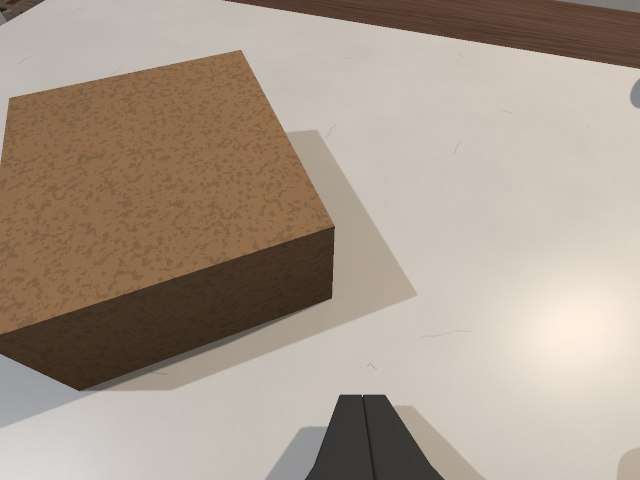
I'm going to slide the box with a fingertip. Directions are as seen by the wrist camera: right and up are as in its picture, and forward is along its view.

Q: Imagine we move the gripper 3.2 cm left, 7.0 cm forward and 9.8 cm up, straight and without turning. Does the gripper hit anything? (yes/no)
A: yes

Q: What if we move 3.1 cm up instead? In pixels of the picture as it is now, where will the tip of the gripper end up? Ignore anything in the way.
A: (361, 295)

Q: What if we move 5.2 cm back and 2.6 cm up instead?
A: (407, 394)
